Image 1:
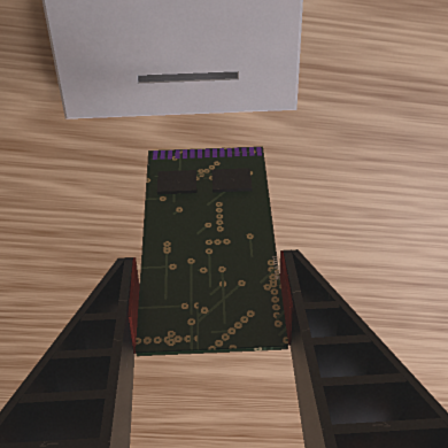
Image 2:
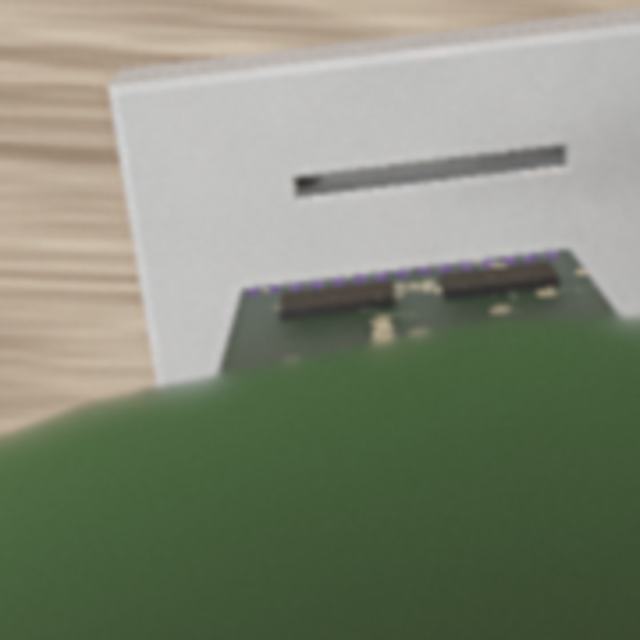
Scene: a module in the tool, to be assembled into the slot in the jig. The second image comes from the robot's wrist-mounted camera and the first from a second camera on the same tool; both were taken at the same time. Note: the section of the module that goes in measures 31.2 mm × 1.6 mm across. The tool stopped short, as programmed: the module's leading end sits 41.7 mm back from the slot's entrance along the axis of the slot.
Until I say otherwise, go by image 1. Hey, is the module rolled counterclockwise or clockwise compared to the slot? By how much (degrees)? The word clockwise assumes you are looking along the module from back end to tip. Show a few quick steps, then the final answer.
Across its tip, its midline runs from (148, 152) to (262, 148)
Matched to the slot, that would run from (148, 152) to (262, 148)
So it's rolled about 0°
Answer: 0 degrees

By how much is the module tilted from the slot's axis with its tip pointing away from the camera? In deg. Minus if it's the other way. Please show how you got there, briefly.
If it were straight, the module would be seen about 35° from end-on
It's seen about 40° from end-on
Its back end leans 40 - 35 = 5° away from the camera, so its tip points towards the camera
Answer: -5

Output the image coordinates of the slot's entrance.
(188, 77)

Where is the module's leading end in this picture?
(205, 150)

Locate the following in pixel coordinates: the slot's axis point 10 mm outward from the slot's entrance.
(188, 93)

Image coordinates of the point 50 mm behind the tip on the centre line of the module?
(210, 296)

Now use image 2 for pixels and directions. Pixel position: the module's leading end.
(406, 276)

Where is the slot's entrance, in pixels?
(432, 172)

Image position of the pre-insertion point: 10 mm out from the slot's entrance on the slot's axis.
(436, 191)

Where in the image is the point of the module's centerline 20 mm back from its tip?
(415, 320)

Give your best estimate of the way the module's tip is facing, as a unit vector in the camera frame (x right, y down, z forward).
[-0.05, -0.19, 0.98]

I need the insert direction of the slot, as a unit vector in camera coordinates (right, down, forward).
[-0.05, -0.28, 0.96]

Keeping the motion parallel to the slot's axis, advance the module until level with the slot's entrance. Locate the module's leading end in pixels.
(392, 179)

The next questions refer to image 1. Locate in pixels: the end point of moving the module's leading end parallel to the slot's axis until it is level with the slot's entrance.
(202, 76)
